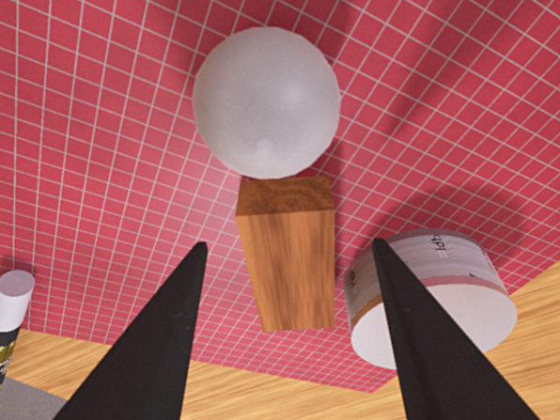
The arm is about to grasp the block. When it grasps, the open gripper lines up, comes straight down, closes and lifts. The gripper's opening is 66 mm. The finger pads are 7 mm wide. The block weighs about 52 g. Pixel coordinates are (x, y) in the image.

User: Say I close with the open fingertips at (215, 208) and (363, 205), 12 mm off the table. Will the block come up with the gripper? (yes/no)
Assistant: yes
